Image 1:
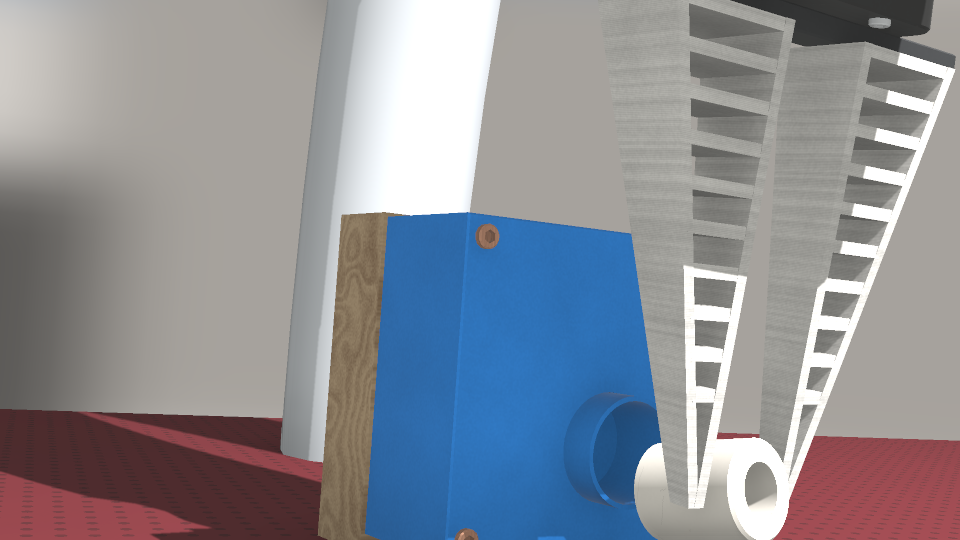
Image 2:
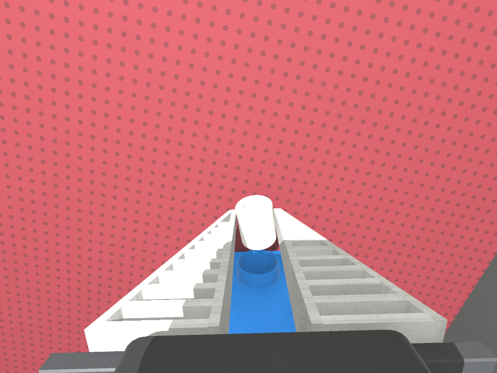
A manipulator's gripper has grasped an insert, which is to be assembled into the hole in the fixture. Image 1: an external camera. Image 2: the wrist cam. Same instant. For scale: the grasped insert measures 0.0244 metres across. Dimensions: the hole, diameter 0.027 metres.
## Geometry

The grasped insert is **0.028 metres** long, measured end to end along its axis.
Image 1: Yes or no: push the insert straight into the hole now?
No. Swing the insert's rear end 11° toward the bottom of the picture and 5° to the near side, pivoting on its leading end. Move the insert 7.9 mm toward the top of the picture. Then push it straight in.
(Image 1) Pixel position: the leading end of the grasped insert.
[665, 491]
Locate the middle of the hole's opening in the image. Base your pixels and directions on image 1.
[632, 452]
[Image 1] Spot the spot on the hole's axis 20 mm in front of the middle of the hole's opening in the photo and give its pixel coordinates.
[687, 463]
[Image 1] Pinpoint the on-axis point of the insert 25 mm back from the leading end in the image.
[749, 490]
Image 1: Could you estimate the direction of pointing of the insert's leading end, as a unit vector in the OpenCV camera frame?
[-0.67, 0.15, 0.73]
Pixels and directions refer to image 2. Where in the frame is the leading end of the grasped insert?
[258, 237]
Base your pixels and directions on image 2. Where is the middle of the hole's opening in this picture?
[257, 261]
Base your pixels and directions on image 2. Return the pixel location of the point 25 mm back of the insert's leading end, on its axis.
[254, 208]
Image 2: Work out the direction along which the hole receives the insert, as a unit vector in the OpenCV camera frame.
[0.03, 0.93, 0.35]
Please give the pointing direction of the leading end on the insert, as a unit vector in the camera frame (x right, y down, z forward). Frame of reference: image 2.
[0.14, 0.85, 0.50]
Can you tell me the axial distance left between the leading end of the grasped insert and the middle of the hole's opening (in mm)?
14.3 mm
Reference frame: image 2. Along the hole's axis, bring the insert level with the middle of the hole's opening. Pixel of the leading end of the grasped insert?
[259, 254]
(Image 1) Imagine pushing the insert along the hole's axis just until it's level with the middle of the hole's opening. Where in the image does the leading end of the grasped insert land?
[627, 482]
